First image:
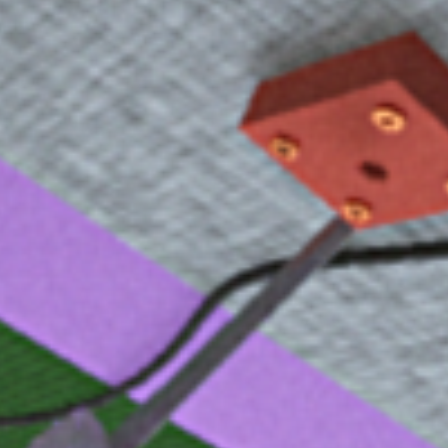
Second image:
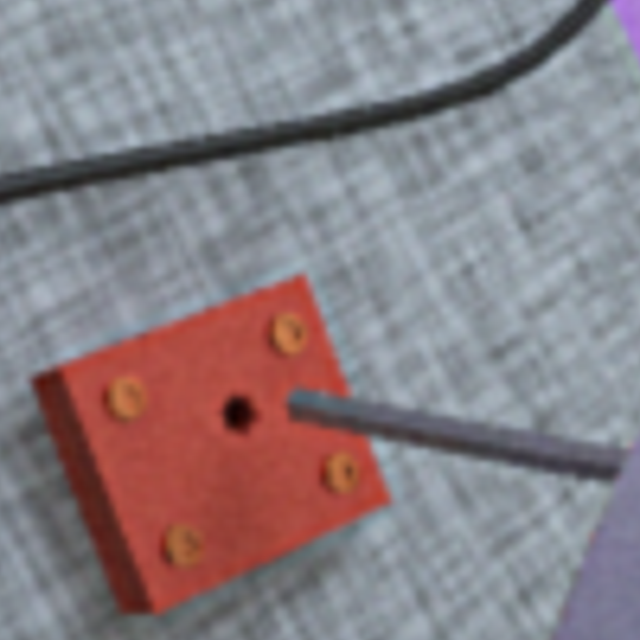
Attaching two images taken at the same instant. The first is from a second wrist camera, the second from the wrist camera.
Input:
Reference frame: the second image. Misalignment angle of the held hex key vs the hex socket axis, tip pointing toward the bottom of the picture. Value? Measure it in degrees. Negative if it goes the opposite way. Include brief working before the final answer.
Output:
Tip at (296, 404)
30 mm back along its center line: (518, 447)
If it were straight, that would be at (458, 368)
The difference has a component of 91.5 px toward the bottom of the picture
At about 10.53 px/mm, that's 91.5 / 10.53 = 8.7 mm
Its tail end leans asin(8.7 / 30) = 17° that way, so its tip points toward the top of the picture
=> -17
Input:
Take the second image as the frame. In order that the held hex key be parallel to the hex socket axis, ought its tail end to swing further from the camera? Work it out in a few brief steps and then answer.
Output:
Tip at (296, 404)
30 mm back along its center line: (518, 447)
If it were straight, that would be at (458, 368)
The difference has a component of 51.9 px further from the camera
At about 8.48 px/mm, that's 51.9 / 8.48 = 6.1 mm
Its tail end leans asin(6.1 / 30) = 12° that way, so its tip points nearer to the camera
=> No
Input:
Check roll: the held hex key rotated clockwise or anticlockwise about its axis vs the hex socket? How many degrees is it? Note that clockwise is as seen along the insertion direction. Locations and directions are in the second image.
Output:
Hard to tell from this view: probably between 19 degrees clockwise and 26 degrees anticlockwise. A closer look or another angle would help.
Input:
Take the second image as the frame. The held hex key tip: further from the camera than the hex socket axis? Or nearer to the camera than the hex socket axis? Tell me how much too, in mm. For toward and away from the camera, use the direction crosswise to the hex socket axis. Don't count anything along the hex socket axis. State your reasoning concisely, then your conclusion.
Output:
The second image: tip at (296, 404), hex socket at (240, 415)
The first image: tip at (344, 225), hex socket at (373, 172)
Let g be the gap along the axis, d the offset away from the second image's camera, and s the offset downward in the second image
s ≈ 0.2 mm
In the second image it looks 6.0 mm out along the axis: 0.49 g + 0.87 d = 6.0
In the first image it looks 8.6 mm out along the axis: 0.86 g + 0.35 d - 0.37 s = 8.6
Solving: g = 9.4 mm, d = 1.6 mm
=> Further, 1.6 mm
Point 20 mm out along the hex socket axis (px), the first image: (328, 287)
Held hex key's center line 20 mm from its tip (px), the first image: (254, 314)
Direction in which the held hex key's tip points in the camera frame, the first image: [0.68, -0.58, 0.45]
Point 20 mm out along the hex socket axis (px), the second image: (336, 394)
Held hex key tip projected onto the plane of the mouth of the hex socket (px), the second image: (252, 413)
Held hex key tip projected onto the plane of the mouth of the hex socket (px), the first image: (364, 172)
